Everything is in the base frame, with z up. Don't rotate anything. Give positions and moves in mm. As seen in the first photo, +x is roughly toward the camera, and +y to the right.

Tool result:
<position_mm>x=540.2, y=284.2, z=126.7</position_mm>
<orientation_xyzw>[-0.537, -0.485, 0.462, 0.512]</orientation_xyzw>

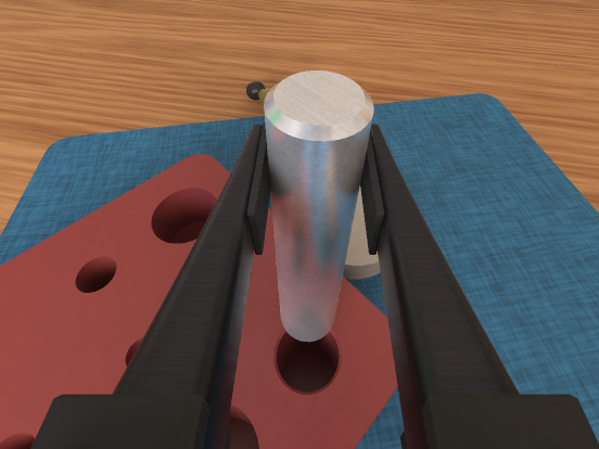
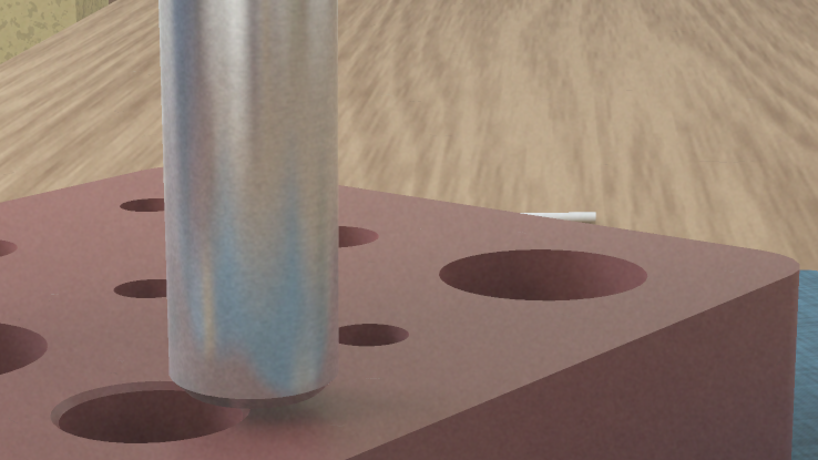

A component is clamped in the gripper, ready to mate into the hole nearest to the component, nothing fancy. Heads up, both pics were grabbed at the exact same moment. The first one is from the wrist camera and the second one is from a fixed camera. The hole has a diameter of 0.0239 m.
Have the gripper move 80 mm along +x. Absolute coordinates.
x=620.2, y=284.2, z=126.7

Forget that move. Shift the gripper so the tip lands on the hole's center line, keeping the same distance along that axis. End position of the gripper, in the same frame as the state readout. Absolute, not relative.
x=553.6, y=282.9, z=126.7
